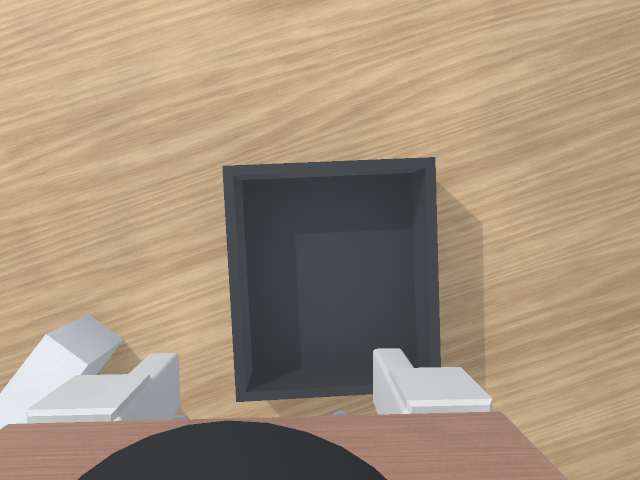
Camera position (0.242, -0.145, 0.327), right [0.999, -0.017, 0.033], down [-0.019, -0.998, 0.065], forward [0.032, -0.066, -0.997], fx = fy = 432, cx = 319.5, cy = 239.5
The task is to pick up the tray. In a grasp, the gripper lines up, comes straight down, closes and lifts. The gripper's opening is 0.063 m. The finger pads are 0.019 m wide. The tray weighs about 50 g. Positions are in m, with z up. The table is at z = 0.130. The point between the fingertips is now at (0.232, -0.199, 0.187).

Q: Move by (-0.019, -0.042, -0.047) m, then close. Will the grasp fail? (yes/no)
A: yes

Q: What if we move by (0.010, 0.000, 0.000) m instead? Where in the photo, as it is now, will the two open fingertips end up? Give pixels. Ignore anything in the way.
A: (211, 378) and (402, 374)

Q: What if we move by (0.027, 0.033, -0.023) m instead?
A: (266, 269) and (432, 266)

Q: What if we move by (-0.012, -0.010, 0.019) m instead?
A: (120, 441) and (342, 435)

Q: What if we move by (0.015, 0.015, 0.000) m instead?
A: (226, 334) and (418, 330)
